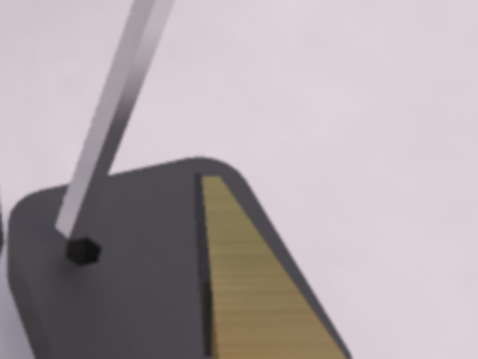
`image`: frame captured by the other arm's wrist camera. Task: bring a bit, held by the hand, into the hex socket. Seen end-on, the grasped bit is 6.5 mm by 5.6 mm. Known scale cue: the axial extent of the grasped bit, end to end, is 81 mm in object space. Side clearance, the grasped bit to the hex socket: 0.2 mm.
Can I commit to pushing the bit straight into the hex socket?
No. Tilt the bit's back end 11° left and 5° toward the camera, pivoting on its lower end. Move the bit 2.5 mm right and 1.1 mm toward the camera. Then slide it straight in.
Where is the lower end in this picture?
(71, 226)
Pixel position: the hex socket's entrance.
(82, 250)
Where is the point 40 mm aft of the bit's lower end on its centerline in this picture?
(133, 55)
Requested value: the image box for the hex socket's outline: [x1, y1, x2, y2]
[65, 236, 100, 265]
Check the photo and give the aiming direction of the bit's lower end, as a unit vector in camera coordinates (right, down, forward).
[-0.26, 0.72, 0.64]
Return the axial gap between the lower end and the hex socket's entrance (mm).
5.2 mm
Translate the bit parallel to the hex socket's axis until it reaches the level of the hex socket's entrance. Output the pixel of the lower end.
(69, 244)
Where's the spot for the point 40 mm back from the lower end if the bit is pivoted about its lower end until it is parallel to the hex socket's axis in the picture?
(85, 60)
